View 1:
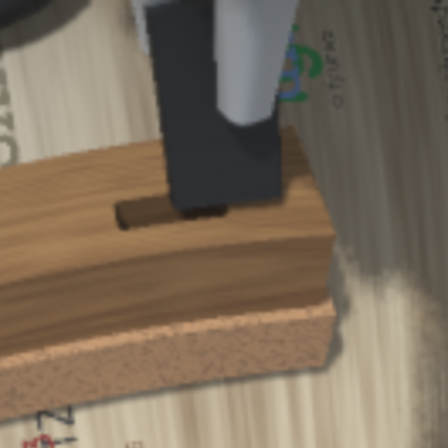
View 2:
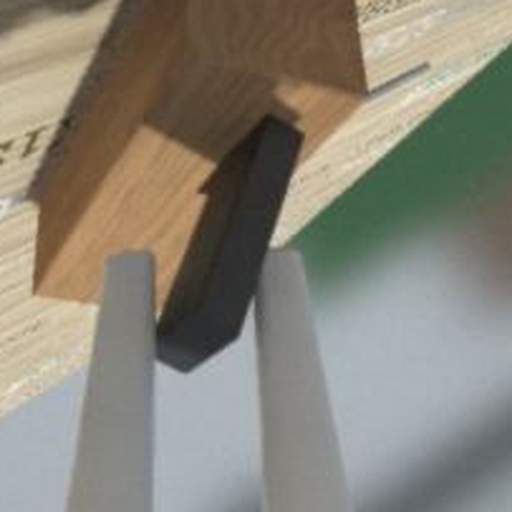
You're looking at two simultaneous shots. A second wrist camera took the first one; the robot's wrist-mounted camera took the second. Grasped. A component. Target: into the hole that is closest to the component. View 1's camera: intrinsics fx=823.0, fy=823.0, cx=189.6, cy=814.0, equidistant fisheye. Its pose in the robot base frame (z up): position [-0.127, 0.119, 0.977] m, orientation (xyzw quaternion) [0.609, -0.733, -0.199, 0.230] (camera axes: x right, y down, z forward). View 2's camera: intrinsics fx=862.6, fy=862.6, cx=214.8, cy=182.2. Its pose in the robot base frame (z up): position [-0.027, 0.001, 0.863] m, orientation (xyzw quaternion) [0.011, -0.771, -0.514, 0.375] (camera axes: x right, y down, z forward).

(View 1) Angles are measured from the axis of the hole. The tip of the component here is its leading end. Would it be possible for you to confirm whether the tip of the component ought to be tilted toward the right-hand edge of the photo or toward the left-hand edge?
It ought to be tilted toward the left-hand edge.
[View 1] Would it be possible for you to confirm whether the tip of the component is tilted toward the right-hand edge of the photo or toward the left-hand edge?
It is tilted toward the right-hand edge.
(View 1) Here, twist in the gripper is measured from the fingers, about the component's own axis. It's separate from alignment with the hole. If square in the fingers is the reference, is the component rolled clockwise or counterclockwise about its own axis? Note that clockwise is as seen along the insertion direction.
clockwise
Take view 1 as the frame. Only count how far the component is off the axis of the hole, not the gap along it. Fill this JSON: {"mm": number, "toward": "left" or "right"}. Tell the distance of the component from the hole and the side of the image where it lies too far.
{"mm": 8.5, "toward": "right"}
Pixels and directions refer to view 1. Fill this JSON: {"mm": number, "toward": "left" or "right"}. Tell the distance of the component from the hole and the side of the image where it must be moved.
{"mm": 8.5, "toward": "left"}
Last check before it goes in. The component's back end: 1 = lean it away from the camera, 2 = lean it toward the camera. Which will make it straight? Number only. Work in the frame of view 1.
2
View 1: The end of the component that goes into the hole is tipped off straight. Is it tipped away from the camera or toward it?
toward
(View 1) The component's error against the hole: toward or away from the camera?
Away
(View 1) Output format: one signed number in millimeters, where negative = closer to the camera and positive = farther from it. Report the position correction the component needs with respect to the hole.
-1.6
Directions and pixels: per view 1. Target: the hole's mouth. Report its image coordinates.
(170, 208)
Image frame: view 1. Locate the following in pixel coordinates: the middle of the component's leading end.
(225, 195)
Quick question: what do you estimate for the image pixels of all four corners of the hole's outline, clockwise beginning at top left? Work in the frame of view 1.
(112, 202), (221, 187), (230, 215), (118, 231)
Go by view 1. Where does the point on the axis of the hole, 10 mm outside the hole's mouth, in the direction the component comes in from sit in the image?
(168, 166)
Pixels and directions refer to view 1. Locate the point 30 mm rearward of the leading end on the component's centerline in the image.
(210, 24)
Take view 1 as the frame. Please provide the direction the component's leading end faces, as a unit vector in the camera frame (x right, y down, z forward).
[0.09, 0.36, 0.93]
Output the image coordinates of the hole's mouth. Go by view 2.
(235, 171)
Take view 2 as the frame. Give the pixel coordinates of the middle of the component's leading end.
(260, 152)
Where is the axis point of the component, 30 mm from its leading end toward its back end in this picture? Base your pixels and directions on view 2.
(198, 320)
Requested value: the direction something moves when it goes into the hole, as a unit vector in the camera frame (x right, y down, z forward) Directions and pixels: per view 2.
[-0.02, -0.86, 0.51]
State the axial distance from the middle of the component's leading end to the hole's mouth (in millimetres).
1.5 mm
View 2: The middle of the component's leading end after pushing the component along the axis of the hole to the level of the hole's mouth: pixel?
(259, 143)
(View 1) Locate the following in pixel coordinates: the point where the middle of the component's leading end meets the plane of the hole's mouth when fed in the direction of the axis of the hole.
(224, 201)
